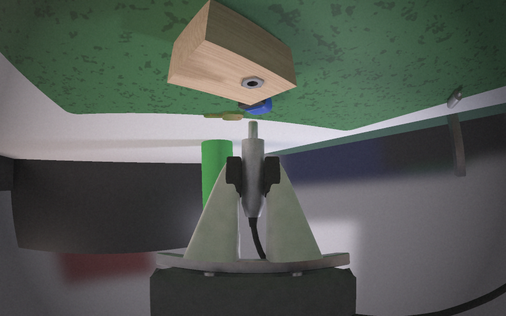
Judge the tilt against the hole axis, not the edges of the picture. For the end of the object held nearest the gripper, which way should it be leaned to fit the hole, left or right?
right

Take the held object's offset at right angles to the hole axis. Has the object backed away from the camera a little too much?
Yes

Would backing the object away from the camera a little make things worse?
Yes

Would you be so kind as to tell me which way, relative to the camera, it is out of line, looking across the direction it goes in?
Away from the camera
